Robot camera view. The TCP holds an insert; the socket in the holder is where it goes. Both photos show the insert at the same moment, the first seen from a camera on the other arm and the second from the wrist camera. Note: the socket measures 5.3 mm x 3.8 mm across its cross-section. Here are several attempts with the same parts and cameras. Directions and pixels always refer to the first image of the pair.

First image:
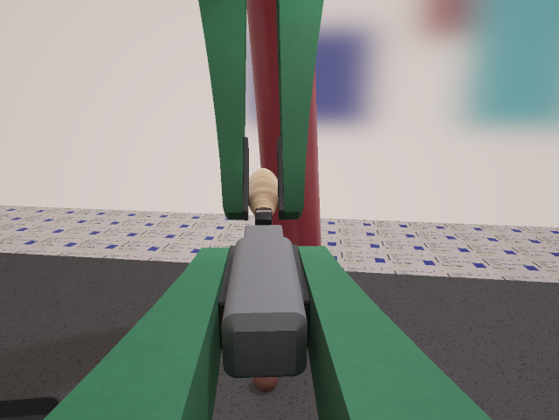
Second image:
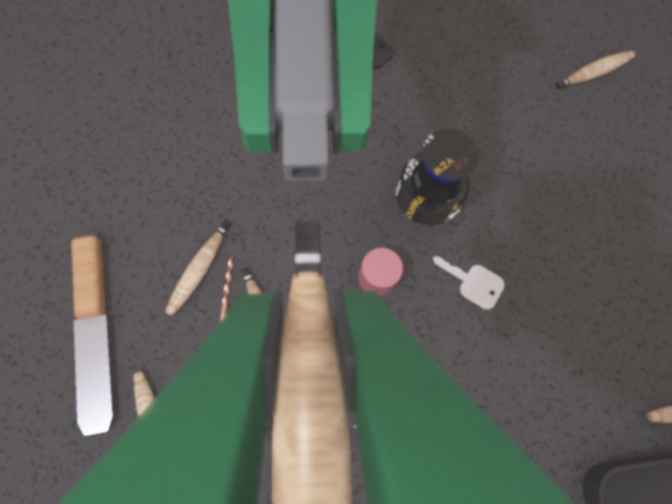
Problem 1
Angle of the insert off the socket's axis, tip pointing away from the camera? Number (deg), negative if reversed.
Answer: 0
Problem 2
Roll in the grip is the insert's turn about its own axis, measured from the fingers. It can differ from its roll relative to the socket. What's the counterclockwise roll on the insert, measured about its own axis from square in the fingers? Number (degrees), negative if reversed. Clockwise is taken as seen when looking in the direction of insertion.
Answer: 0
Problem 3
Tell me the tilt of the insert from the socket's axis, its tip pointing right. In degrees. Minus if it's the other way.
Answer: 0
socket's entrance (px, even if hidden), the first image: (263, 239)
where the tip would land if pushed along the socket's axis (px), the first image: (263, 239)

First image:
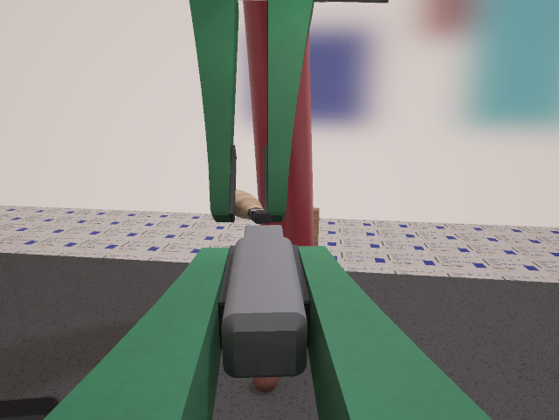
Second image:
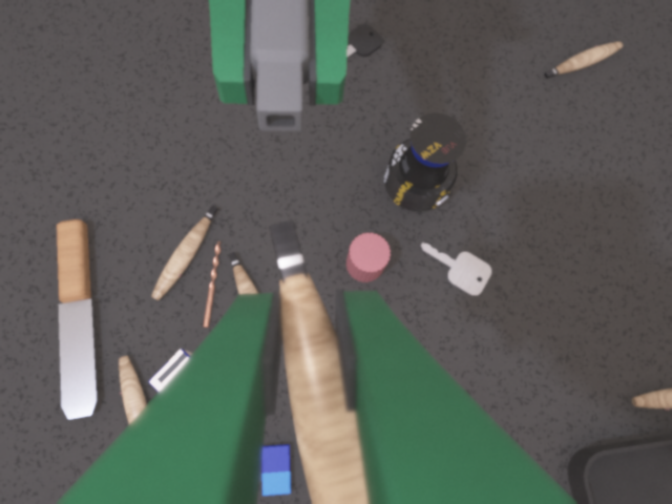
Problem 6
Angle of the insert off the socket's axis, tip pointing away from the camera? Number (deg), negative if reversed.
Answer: -8
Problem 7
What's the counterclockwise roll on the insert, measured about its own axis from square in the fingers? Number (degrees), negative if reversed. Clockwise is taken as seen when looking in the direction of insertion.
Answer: -1
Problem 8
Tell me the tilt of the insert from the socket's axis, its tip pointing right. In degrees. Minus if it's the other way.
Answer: 13
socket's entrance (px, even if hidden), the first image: (263, 239)
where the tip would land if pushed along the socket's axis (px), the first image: (263, 245)
